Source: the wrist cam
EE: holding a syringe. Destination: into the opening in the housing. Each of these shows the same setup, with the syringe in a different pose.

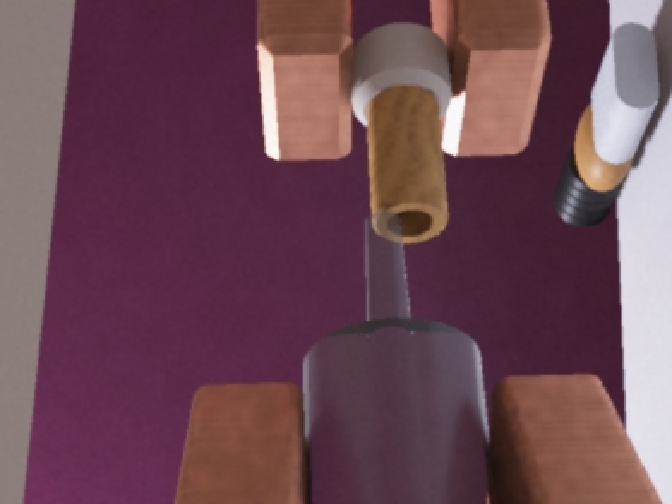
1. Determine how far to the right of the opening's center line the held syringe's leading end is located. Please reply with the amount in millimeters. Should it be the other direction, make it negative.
-2.9
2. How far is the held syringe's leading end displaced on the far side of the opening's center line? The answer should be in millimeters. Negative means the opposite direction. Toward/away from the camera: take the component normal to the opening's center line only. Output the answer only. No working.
-1.8
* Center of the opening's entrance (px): (410, 223)

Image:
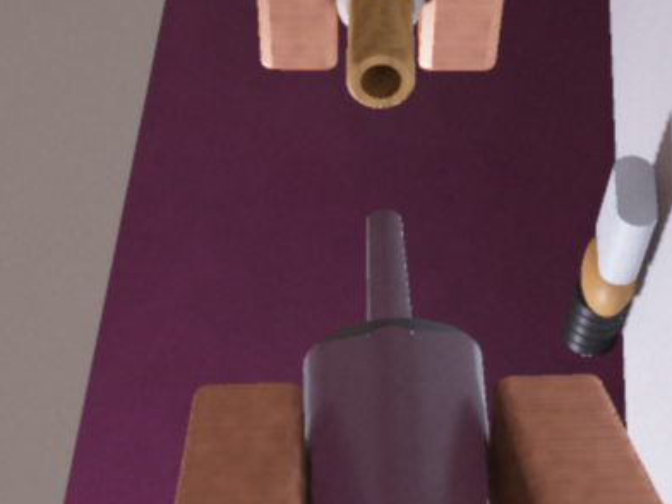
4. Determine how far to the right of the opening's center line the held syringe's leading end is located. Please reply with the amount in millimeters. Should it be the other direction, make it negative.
0.2
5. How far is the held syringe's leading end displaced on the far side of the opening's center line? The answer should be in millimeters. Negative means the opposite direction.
-1.9
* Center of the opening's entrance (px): (380, 81)

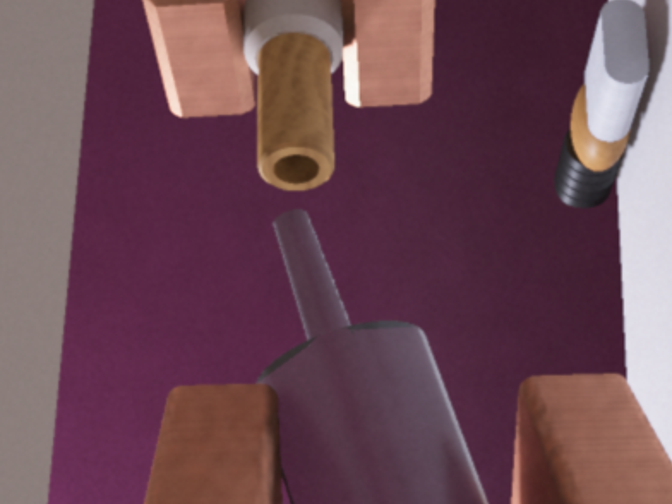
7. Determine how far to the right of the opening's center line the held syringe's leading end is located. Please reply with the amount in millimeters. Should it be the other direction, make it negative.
-0.7
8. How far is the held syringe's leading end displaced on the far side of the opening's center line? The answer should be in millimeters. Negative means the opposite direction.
-1.4
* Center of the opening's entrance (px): (296, 169)

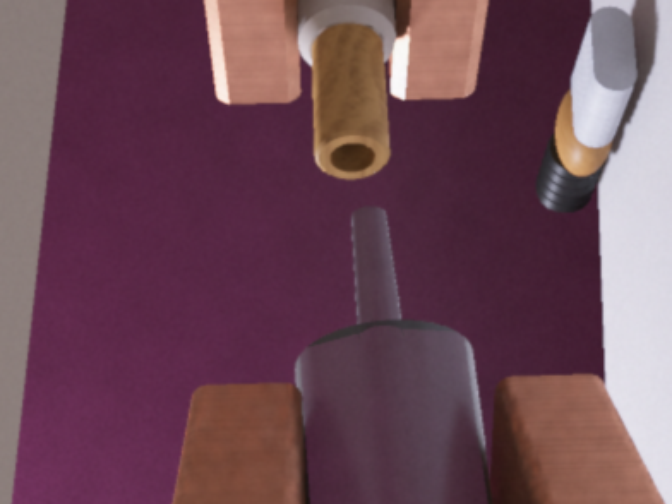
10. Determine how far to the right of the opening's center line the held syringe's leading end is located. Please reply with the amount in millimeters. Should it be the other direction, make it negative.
1.4
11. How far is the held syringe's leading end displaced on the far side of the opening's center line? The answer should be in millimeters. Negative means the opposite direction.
-0.9
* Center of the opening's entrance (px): (352, 157)

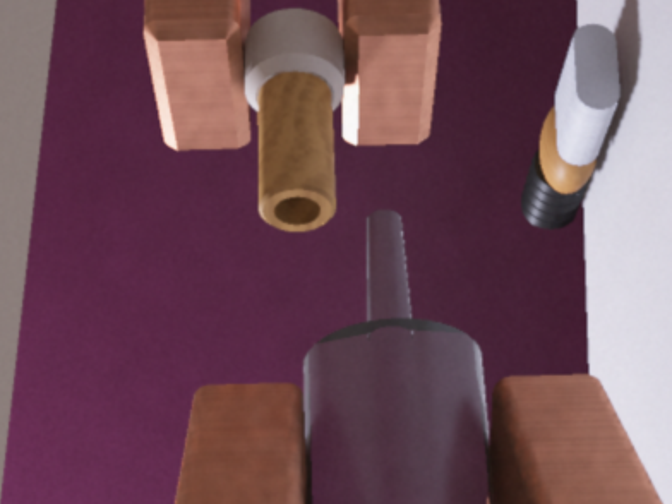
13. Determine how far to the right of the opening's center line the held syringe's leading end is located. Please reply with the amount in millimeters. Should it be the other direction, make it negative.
9.0
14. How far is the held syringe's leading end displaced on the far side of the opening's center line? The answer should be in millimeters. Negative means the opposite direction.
0.7
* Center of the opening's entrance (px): (297, 211)

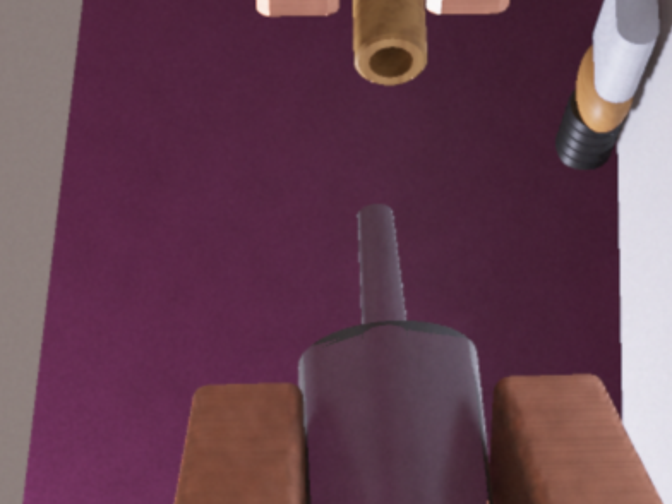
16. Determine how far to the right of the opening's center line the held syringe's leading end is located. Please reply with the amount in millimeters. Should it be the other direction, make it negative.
-2.3
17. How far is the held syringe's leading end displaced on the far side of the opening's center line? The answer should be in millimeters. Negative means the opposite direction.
-0.8
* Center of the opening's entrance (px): (391, 62)
